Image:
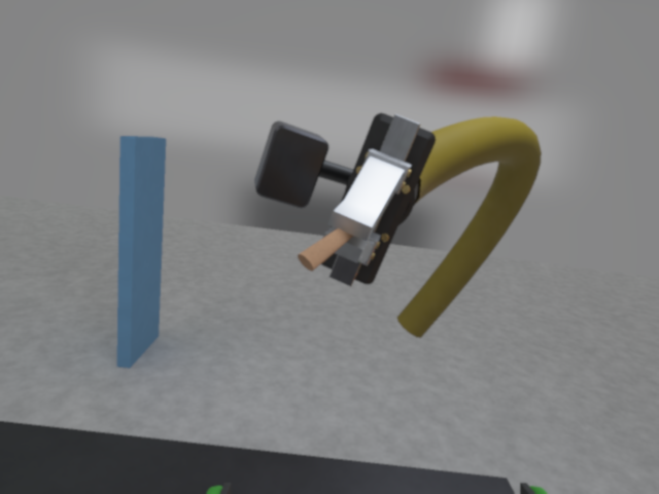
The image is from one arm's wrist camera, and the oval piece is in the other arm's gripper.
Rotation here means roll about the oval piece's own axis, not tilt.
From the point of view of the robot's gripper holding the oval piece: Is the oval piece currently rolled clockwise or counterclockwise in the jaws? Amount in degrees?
counterclockwise, 24°
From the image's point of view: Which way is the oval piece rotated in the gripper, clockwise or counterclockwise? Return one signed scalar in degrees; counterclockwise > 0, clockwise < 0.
-24
